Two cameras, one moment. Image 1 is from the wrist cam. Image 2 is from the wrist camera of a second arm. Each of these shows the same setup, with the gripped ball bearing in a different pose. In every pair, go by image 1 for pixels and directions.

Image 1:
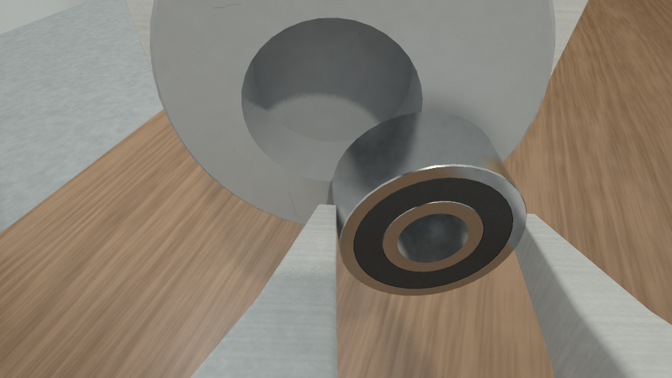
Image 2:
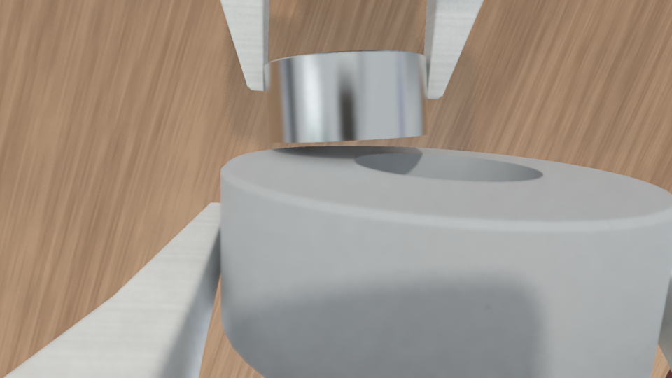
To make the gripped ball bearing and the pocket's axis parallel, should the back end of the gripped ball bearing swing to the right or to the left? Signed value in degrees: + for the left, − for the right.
5

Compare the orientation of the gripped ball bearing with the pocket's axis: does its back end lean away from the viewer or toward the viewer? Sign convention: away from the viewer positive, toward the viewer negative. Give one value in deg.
4

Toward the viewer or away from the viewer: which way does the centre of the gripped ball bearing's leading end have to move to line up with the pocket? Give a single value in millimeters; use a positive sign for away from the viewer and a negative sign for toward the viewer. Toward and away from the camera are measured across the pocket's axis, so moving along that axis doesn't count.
-24.1

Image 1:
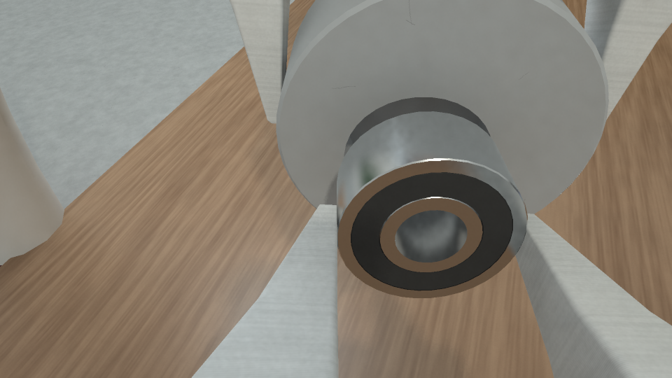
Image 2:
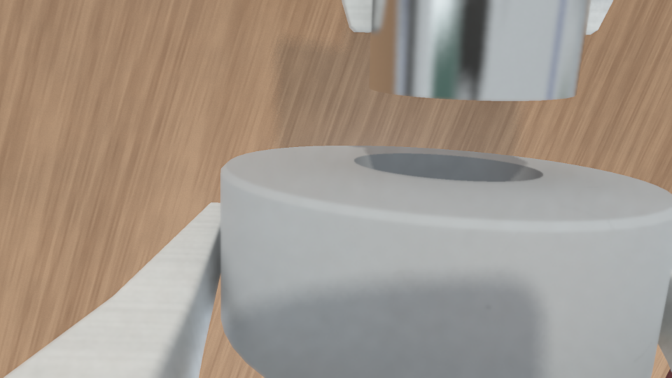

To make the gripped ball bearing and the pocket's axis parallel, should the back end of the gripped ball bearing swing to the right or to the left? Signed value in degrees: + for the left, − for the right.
4

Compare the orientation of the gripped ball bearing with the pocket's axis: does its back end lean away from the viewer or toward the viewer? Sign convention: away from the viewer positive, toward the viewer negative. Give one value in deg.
-5

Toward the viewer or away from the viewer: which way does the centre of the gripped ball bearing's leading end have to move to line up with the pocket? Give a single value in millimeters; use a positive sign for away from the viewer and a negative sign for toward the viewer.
7.0

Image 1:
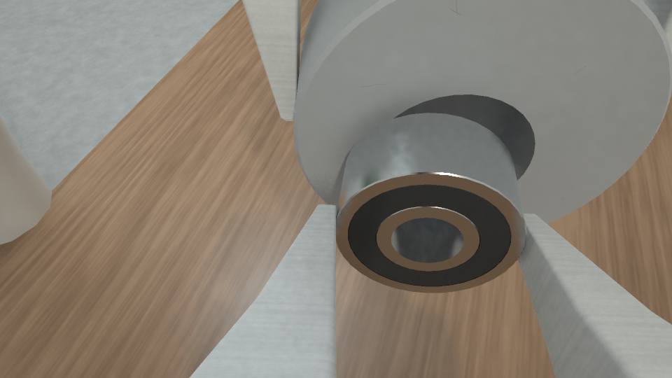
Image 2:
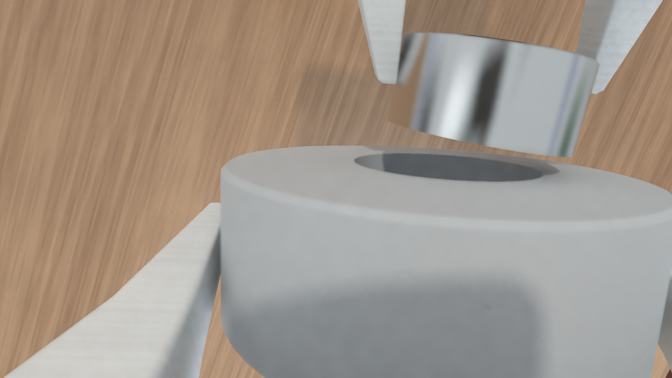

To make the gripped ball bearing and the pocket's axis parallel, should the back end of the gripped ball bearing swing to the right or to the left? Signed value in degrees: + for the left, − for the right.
-6

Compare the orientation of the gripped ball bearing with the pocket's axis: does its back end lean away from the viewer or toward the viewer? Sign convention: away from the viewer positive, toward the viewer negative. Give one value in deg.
-5

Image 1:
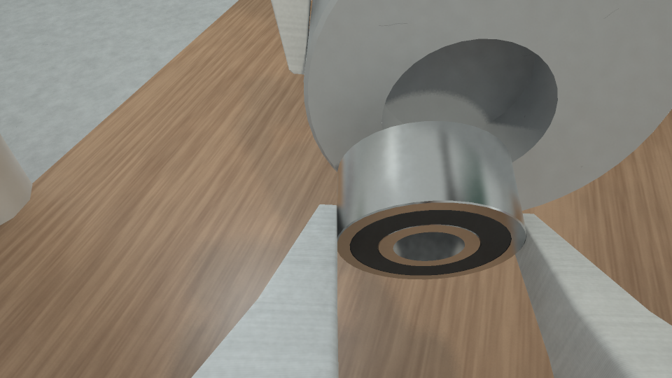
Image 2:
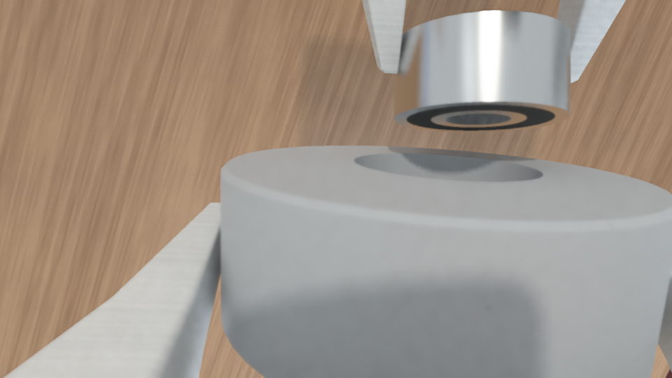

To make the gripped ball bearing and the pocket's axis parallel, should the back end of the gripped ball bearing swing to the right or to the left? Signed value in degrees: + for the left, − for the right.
-5

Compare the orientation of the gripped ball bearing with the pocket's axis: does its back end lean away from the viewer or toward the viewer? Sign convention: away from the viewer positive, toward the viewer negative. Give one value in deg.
12

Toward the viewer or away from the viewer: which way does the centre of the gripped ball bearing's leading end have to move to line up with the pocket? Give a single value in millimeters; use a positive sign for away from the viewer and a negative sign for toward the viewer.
-6.4

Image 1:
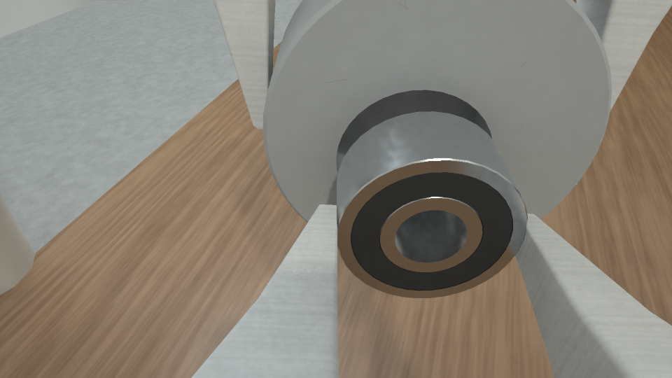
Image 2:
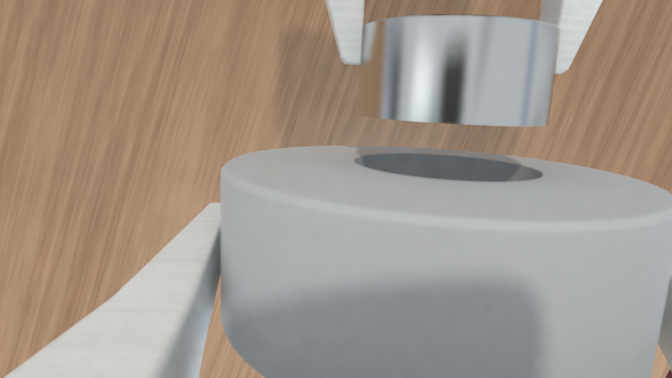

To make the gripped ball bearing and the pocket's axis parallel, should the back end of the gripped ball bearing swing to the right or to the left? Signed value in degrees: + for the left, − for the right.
0

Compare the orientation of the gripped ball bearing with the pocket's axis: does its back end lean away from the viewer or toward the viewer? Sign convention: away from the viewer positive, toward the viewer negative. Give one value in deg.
0

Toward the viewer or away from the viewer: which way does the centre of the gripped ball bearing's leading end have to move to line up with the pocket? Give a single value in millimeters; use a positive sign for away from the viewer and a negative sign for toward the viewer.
0.0
